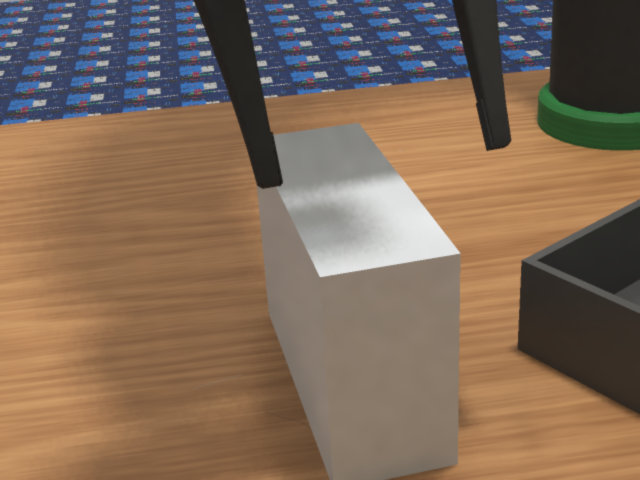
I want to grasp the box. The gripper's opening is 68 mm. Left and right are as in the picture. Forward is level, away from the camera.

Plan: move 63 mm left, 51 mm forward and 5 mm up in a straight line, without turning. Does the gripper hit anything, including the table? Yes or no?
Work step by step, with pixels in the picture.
Path of the gripper's tip: (388, 166) to (203, 106)
Height above the table: 106 mm to 111 mm
Nothing is in the way.
Answer: No
